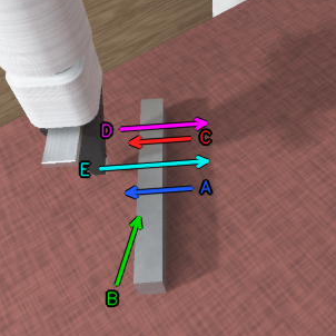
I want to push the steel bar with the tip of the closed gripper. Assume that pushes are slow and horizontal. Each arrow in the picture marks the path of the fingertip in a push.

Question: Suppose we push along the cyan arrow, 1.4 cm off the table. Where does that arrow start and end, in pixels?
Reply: From [100, 168] to [206, 161]

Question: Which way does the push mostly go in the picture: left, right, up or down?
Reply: right

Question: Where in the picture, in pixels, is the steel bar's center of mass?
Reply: [152, 185]

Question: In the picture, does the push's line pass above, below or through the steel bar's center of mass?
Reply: Above it

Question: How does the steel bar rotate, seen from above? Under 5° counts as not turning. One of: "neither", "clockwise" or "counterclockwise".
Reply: clockwise
